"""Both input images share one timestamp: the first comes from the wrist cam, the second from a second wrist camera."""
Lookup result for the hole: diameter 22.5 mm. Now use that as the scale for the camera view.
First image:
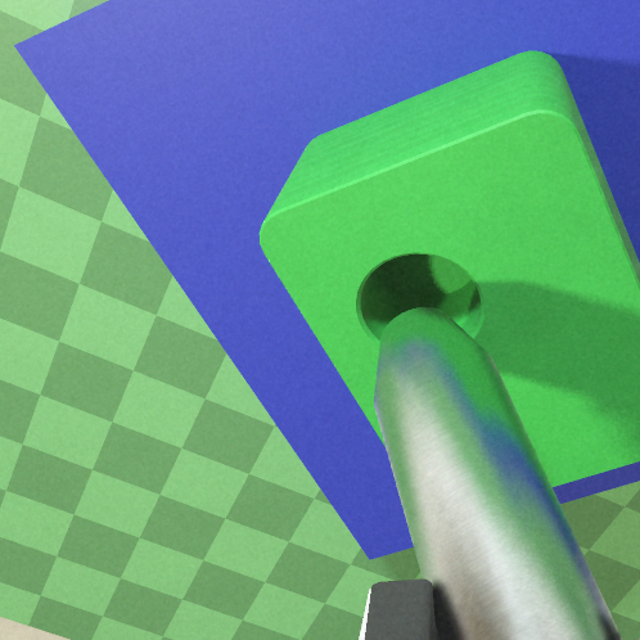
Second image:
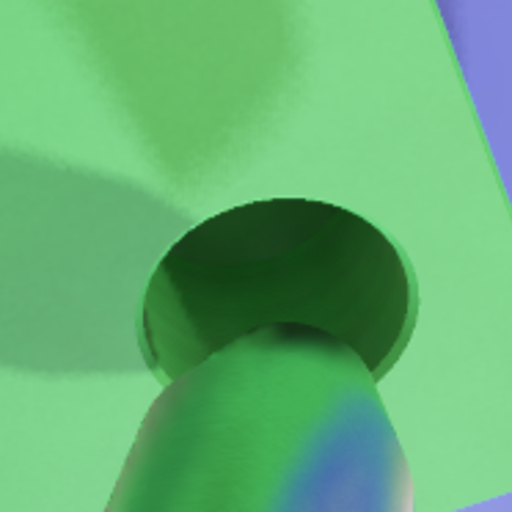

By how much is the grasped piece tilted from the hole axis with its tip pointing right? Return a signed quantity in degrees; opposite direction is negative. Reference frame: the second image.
16
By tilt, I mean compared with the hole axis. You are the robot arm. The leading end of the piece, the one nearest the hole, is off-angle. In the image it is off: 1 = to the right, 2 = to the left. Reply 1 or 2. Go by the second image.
1
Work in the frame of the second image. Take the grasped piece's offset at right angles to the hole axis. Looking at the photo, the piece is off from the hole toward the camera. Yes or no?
No
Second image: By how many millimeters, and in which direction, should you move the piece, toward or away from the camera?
1 mm toward the camera
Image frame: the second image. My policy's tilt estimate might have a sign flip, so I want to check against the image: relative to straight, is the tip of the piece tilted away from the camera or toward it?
The tip is tilted away from the camera.
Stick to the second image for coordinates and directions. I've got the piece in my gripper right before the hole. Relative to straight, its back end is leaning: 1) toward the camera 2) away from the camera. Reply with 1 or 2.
1
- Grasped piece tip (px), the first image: (416,335)
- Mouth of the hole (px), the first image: (420,308)
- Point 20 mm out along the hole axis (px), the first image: (409,379)
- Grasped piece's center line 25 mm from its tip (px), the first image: (460,452)
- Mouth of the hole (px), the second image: (277,313)
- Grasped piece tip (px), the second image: (295,396)
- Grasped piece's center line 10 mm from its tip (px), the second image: (276,466)
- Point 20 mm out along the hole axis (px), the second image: (327,490)
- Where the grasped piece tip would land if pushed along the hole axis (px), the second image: (274,321)
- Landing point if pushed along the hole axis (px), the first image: (421,305)
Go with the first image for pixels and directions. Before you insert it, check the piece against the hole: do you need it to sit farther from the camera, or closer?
Farther
